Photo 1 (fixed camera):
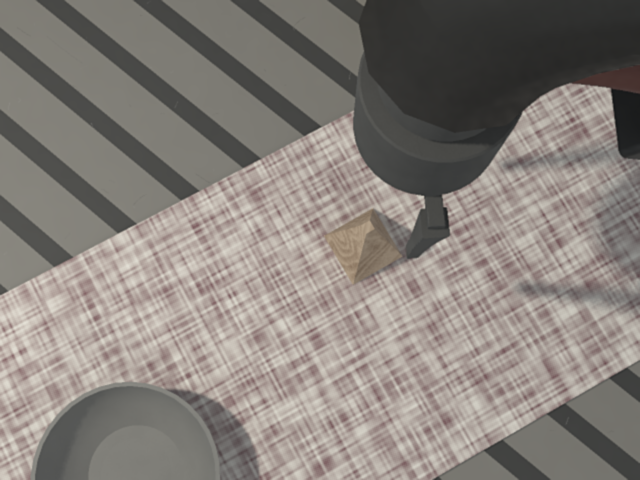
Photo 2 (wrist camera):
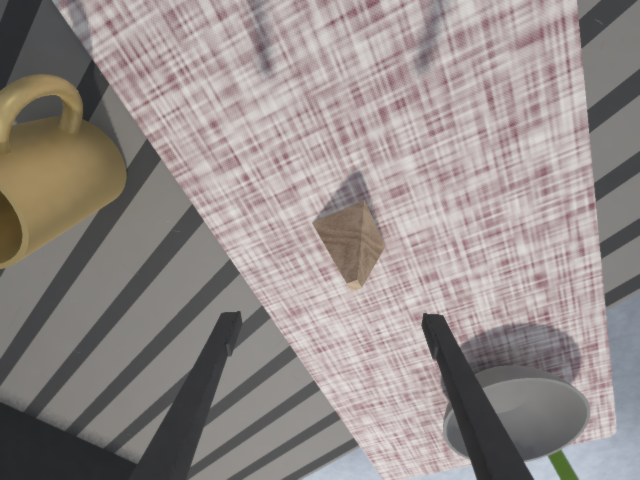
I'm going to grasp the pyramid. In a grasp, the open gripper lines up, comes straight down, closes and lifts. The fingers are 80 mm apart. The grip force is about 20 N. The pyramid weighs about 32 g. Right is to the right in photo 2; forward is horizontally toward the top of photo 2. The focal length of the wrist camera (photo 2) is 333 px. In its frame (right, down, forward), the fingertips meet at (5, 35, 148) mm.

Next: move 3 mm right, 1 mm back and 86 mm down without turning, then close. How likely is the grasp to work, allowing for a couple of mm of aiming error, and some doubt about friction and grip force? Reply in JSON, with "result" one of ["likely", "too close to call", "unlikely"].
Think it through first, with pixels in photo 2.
Open fingertips: (276, 231) and (395, 231)
Their height above the table: 36 mm
Way in: clear.
Between the pads: nothing. They close 1 mm to the side of it.
Answer: {"result": "unlikely"}

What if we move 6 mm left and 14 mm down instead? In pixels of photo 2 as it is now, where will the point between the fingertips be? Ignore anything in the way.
(318, 298)

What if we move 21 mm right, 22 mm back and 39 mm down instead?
(366, 301)

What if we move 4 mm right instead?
(339, 318)

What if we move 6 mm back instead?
(330, 327)

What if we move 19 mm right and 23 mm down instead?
(369, 287)

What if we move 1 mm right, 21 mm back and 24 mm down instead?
(332, 317)

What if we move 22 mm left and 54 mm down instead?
(294, 254)

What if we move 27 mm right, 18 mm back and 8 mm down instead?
(385, 336)
